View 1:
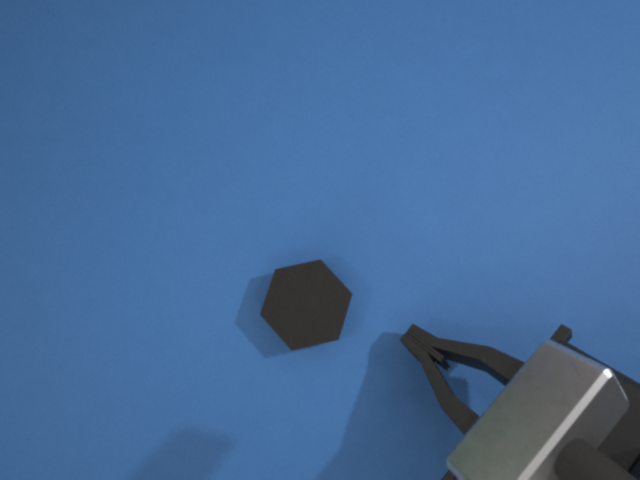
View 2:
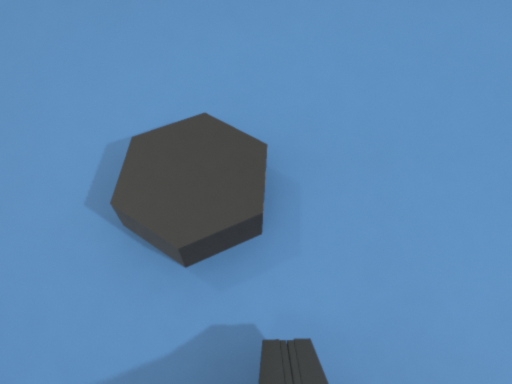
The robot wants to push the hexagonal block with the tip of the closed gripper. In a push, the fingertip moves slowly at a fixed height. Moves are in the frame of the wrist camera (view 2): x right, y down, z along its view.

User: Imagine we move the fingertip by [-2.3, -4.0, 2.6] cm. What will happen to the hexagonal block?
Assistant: It slides along with almost no turn.
